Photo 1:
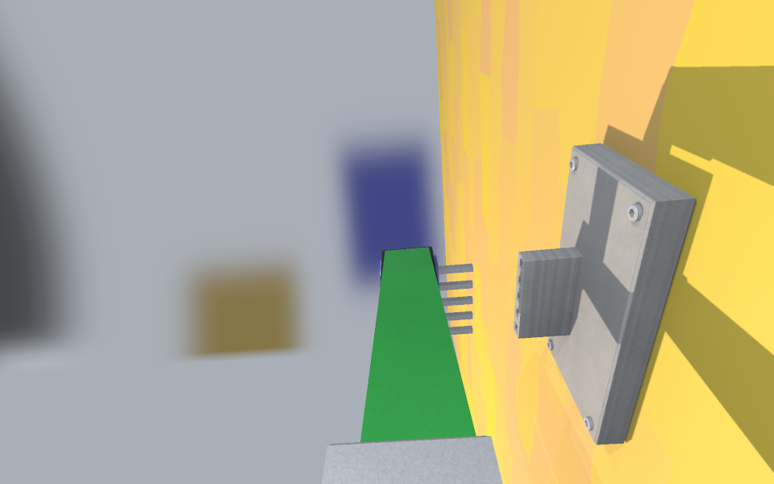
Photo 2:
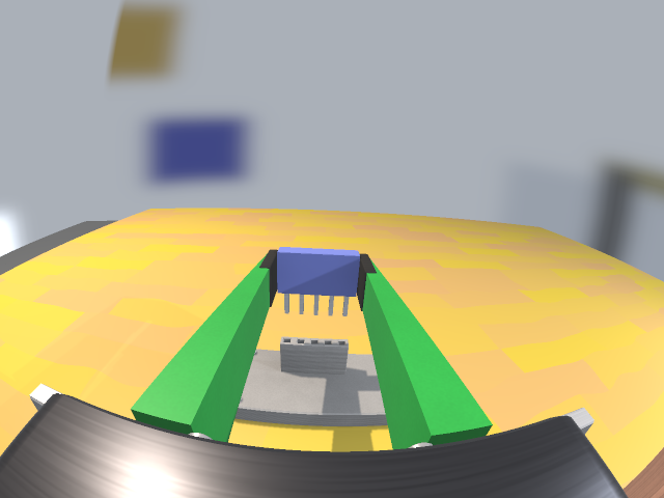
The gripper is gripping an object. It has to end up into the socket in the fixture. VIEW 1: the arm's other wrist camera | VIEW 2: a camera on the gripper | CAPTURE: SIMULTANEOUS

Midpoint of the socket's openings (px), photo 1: (517, 296)
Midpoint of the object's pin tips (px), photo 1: (472, 299)
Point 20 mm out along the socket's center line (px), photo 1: (468, 300)
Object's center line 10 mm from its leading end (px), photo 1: (448, 301)
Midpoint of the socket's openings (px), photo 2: (314, 341)
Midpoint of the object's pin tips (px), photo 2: (315, 314)
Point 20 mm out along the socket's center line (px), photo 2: (315, 311)
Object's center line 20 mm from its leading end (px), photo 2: (317, 280)
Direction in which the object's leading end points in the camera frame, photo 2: [-0.05, 0.95, 0.30]
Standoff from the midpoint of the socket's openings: 1.85 cm
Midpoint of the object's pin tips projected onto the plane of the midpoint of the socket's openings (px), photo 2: (314, 341)
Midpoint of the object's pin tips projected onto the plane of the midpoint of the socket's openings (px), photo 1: (517, 296)
